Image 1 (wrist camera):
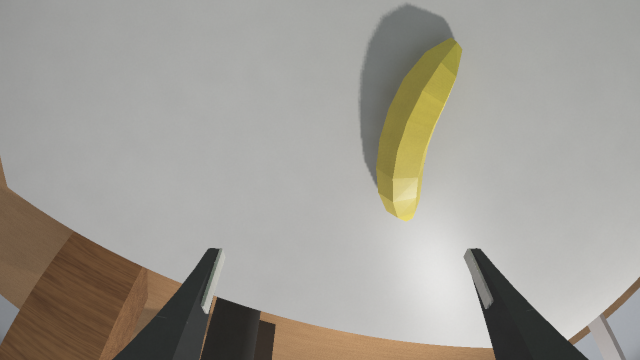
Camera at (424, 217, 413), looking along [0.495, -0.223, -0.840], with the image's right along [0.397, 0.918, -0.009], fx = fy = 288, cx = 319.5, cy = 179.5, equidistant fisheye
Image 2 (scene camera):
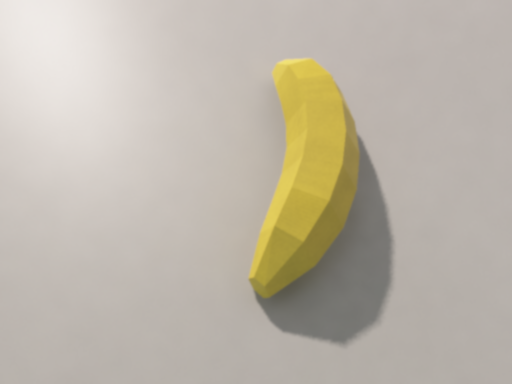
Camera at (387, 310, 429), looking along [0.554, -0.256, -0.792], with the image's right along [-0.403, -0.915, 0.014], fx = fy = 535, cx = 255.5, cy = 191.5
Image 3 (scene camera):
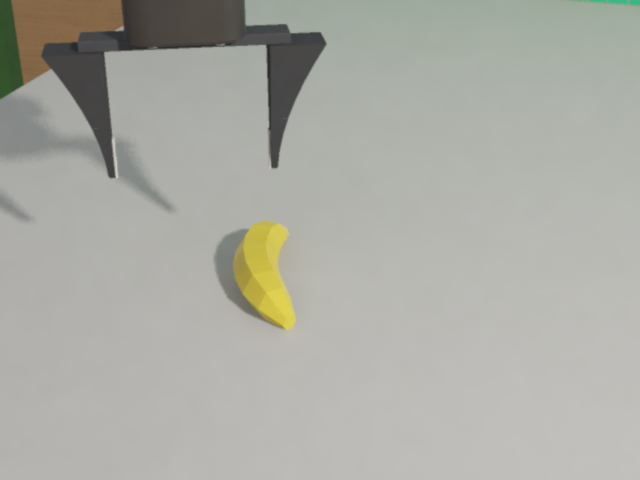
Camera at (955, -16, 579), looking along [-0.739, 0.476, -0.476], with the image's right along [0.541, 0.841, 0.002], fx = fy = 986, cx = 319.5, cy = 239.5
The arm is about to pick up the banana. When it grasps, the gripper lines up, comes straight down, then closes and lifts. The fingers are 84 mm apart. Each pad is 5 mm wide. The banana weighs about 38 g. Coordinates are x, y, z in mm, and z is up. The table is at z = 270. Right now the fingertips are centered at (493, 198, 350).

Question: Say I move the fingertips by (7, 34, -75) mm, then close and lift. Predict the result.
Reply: It's held firmly, and lifts cleanly.

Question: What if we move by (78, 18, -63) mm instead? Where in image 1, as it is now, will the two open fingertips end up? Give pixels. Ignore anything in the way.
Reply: (344, 249) and (463, 245)

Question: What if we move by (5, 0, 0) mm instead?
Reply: (233, 262) and (465, 261)

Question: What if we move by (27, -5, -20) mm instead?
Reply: (262, 259) and (444, 258)

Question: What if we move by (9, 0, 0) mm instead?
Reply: (238, 268) and (466, 266)

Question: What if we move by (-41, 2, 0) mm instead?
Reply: (153, 151) and (460, 155)
